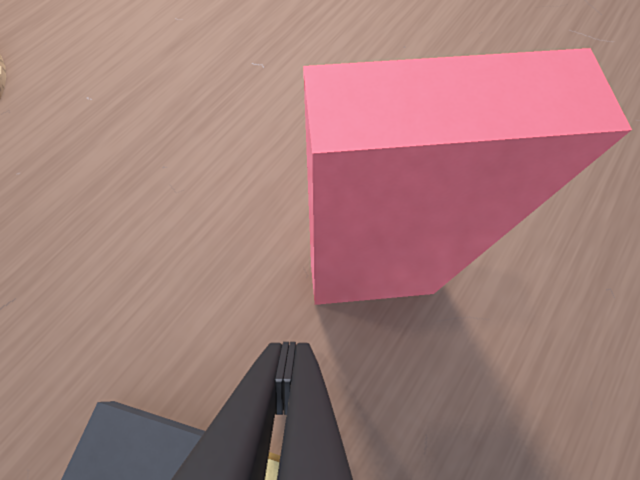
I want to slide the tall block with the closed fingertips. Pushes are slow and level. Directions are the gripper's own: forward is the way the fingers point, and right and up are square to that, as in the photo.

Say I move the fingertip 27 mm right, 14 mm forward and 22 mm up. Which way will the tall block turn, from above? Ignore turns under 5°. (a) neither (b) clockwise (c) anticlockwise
b

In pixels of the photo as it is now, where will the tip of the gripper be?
[357, 288]

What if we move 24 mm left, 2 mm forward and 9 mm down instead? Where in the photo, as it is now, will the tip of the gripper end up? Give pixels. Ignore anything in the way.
[226, 375]

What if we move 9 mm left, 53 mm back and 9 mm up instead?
[233, 428]
